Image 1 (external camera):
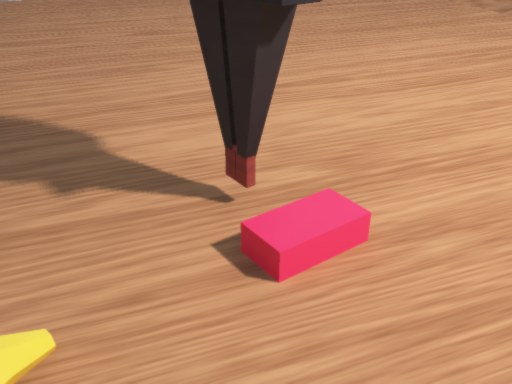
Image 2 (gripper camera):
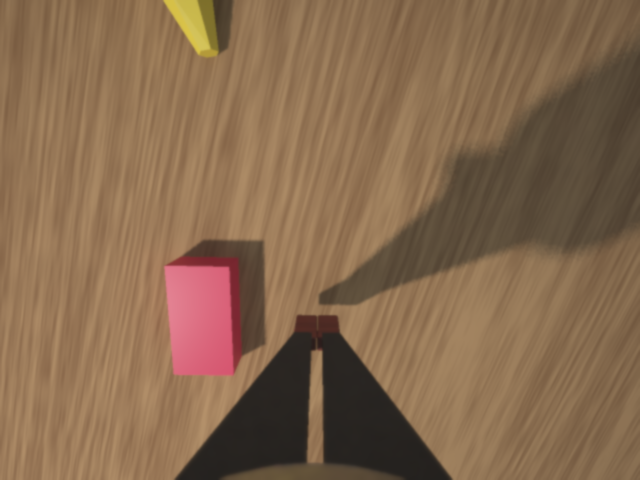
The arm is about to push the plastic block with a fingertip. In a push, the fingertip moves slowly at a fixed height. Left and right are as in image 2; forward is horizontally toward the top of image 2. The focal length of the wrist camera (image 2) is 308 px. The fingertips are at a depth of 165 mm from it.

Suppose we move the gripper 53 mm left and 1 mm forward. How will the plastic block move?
It slides along with almost no turn.

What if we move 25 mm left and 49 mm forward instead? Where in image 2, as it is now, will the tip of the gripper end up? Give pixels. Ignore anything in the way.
[267, 231]
